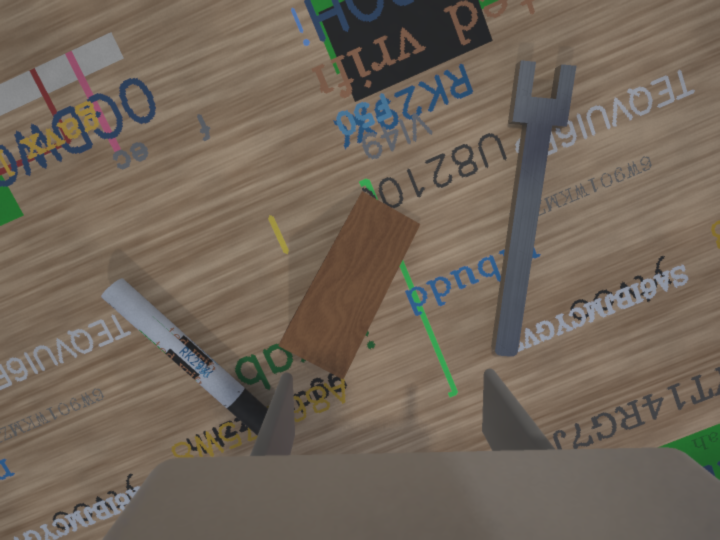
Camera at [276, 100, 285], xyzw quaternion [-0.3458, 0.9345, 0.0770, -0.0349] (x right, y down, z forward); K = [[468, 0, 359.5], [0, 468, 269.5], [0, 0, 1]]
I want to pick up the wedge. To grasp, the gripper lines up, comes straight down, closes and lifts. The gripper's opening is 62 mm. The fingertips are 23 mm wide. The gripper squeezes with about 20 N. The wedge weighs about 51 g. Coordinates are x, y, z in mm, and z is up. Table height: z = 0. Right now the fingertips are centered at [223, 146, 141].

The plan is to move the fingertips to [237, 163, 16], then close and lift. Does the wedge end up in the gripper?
Yes
